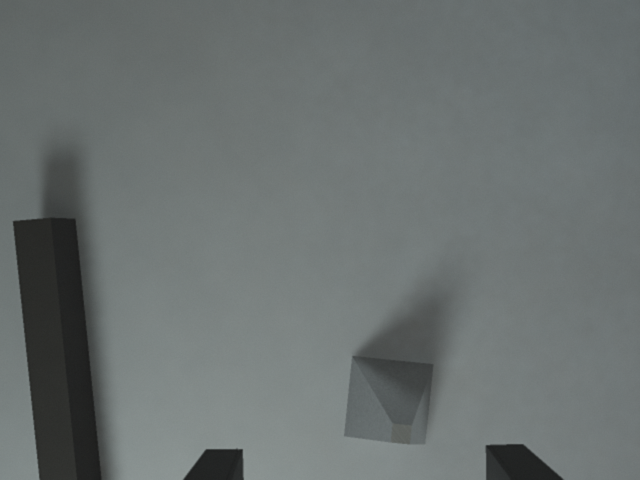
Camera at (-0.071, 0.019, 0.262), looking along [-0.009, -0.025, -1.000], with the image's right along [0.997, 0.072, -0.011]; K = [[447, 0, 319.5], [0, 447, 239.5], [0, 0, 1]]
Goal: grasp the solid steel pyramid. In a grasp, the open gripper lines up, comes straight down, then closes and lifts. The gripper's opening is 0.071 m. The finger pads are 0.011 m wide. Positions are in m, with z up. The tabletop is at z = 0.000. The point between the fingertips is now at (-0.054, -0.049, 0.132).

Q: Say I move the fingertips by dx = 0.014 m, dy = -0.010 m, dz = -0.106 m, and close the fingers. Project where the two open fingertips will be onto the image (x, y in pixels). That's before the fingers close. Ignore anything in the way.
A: (305, 381) and (438, 378)

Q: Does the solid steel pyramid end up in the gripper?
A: No

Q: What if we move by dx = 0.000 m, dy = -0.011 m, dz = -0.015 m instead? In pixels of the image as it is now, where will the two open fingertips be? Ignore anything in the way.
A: (250, 477) and (467, 473)

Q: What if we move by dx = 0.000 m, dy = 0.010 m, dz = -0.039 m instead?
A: (264, 385) and (450, 382)
